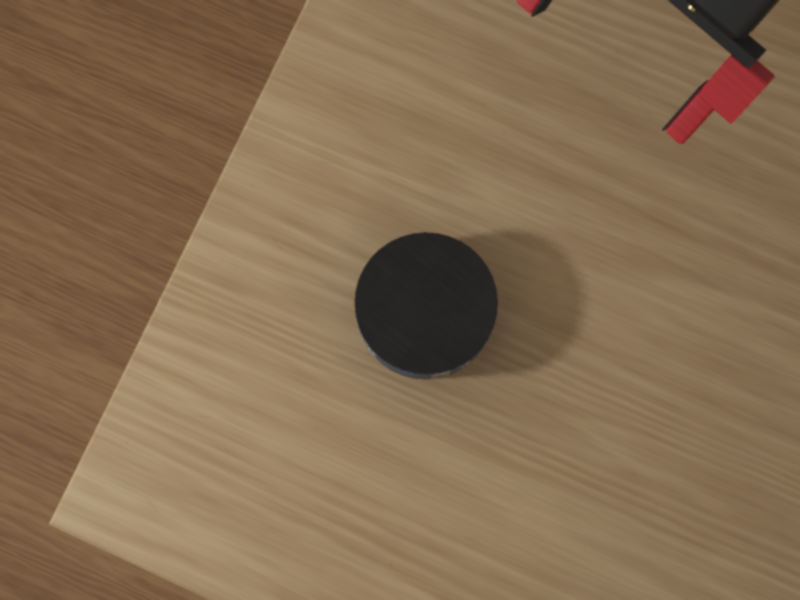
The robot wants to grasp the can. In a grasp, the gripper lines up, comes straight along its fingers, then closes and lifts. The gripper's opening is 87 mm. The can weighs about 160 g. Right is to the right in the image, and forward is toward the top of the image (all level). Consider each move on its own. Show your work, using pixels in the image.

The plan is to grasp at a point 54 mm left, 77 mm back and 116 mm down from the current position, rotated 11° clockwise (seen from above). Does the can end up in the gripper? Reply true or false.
Open fingertips: (440, 205) and (526, 319)
Their height above the table: 26 mm
Way in: clear.
The fingers overlap it by 6 mm from their tips.
They meet a corner or a slope.
That's too steep for friction to hold.
Answer: false

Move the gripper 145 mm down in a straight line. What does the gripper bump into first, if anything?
Path of the gripper's tip: (601, 69) to (562, 153)
Height above the table: 142 mm to -3 mm
After 138 mm, a finger hits the table at (517, 100).
Answer: The table
